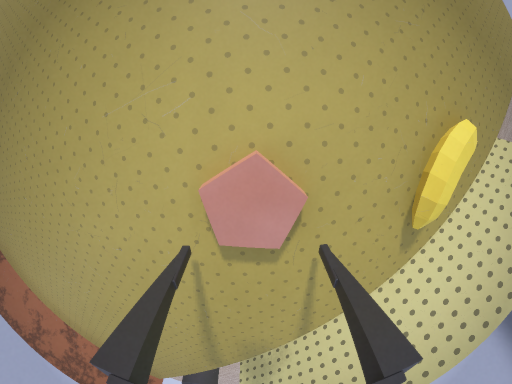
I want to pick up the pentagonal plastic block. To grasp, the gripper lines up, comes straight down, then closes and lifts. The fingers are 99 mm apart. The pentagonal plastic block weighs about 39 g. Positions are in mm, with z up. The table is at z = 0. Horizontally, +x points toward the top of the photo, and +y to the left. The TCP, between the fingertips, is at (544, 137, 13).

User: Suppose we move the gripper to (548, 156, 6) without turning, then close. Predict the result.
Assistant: A finger catches its edge, and pushes it aside.

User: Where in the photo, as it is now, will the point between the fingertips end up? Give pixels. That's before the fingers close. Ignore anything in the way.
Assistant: (230, 240)

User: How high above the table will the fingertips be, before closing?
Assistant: 6 mm
